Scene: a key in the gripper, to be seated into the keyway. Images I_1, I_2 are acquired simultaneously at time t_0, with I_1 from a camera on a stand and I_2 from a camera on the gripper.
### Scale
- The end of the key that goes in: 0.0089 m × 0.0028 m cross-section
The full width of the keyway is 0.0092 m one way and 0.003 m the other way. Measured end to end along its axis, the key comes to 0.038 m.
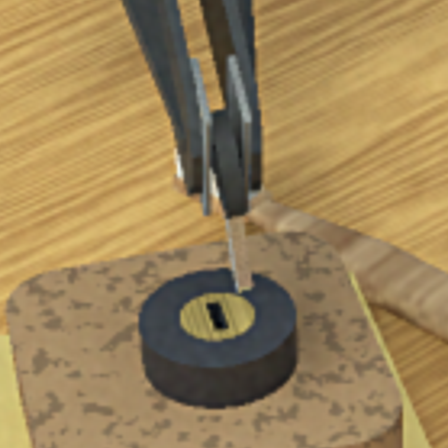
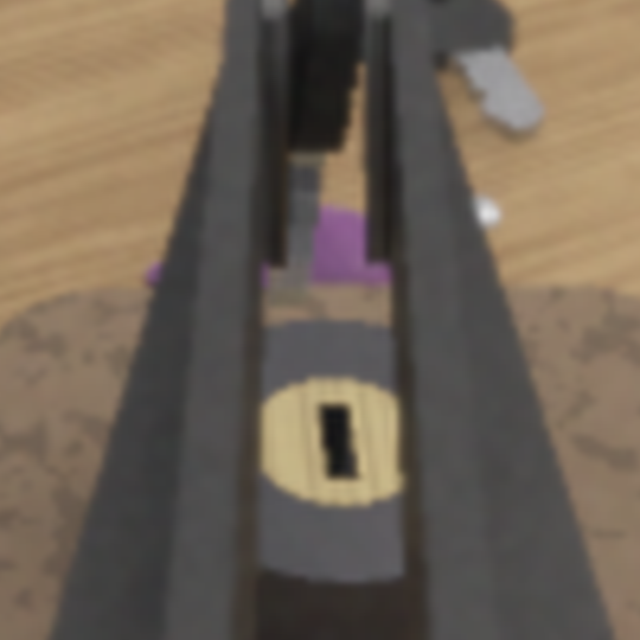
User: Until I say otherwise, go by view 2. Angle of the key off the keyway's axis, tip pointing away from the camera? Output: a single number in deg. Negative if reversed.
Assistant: 1
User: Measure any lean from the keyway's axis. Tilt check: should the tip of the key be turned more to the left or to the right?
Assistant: right
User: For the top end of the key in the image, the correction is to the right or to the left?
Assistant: left
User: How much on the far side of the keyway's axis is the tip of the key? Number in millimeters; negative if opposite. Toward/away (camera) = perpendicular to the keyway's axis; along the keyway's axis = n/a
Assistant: 5.3
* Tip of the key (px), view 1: [243, 286]
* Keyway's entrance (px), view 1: [217, 316]
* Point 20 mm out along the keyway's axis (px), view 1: [210, 235]
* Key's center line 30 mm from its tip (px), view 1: [224, 157]
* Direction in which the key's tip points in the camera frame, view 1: [0.06, 0.76, 0.65]
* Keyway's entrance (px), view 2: [337, 440]
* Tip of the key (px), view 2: [285, 296]
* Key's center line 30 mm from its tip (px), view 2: [326, 7]
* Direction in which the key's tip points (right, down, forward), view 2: [-0.10, 0.80, 0.59]
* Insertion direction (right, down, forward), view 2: [-0.04, 0.82, 0.56]
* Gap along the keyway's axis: 11.1 mm
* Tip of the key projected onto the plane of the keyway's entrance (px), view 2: [279, 392]
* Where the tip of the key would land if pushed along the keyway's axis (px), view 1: [246, 330]
